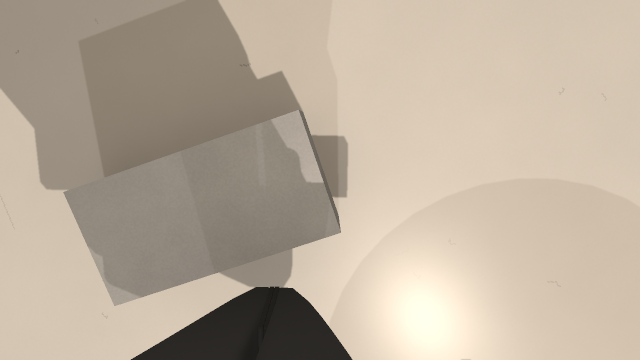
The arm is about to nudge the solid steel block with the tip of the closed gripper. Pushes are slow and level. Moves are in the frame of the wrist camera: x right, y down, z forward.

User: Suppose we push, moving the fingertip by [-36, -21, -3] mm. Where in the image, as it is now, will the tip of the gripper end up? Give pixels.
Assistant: [173, 252]

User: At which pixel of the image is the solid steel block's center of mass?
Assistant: [213, 204]

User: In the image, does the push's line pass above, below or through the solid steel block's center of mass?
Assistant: Below it

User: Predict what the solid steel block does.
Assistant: It slides, and turns clockwise by about 25° (seen from above).

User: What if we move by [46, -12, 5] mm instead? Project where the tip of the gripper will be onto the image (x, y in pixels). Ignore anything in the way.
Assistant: [396, 271]
